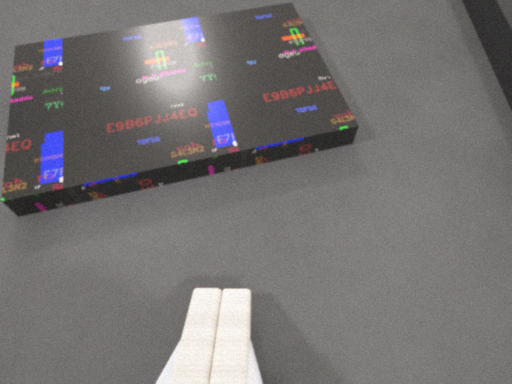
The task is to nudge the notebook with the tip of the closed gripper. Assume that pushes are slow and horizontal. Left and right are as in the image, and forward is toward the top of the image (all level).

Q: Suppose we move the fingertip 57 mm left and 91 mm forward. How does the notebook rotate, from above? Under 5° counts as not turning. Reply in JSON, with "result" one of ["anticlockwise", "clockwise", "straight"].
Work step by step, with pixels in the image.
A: The push goes from (222, 300) to (99, 90).
In the image, it goes mostly up.
The center of mass is at (176, 92).
The push's line passes left of the center of mass.
Pushing up, left of the center of mass, turns it clockwise.
Answer: {"result": "clockwise"}

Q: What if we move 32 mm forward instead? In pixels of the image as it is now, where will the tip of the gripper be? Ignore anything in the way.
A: (226, 210)
